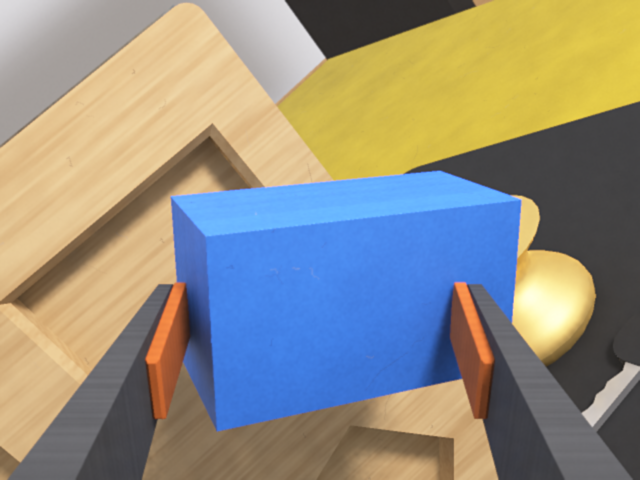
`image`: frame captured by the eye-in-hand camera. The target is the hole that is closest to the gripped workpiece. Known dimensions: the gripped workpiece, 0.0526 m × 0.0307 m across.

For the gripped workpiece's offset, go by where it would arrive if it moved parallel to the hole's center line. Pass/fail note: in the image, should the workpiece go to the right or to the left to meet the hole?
To the left

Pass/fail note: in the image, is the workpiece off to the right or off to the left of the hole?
Off to the right

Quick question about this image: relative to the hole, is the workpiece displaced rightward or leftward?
It's displaced rightward.

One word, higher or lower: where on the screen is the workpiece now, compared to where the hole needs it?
higher

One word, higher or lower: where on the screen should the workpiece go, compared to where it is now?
lower

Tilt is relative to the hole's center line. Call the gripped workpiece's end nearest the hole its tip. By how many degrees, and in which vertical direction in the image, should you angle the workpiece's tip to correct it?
4° down

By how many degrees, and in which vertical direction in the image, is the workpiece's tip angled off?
4° up

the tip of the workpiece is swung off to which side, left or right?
left

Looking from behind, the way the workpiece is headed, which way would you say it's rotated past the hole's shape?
Clockwise.

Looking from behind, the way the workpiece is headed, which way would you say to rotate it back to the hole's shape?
Counterclockwise.
